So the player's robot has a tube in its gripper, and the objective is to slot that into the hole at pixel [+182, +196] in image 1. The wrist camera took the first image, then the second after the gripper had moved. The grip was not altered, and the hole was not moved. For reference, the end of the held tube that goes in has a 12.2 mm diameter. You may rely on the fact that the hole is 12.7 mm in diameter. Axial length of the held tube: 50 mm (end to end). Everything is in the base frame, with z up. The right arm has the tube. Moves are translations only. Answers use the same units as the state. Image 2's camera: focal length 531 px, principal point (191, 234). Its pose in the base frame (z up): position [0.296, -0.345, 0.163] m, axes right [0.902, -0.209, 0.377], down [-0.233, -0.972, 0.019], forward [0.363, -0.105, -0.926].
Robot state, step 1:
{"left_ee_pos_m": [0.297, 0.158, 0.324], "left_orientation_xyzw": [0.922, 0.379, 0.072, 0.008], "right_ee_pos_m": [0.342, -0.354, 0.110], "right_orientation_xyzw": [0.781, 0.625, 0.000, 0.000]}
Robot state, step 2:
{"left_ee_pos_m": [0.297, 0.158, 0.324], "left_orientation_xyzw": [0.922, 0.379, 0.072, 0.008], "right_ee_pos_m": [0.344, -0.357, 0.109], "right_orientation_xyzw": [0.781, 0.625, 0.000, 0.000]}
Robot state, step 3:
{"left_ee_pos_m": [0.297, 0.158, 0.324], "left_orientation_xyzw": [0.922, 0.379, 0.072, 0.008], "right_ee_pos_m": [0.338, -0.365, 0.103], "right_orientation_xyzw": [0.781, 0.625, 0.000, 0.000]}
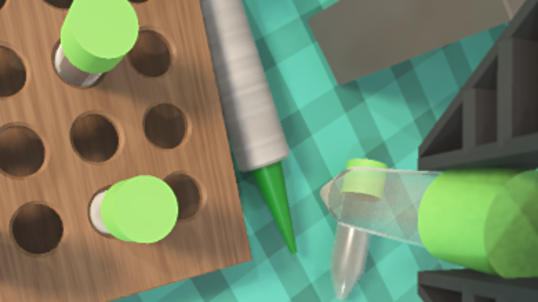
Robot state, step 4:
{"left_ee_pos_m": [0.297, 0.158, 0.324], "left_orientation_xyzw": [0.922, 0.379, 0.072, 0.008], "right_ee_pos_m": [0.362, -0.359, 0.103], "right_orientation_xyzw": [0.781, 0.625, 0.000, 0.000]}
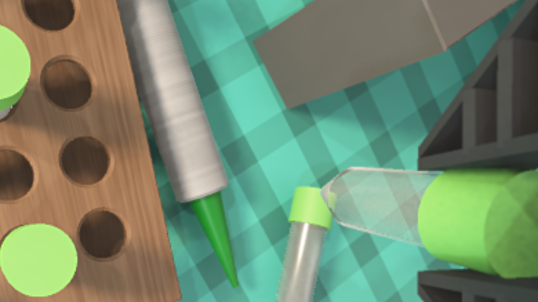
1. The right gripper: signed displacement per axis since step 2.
[0.018, -0.002, -0.006]

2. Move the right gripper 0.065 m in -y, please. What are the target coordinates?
[0.362, -0.424, 0.103]
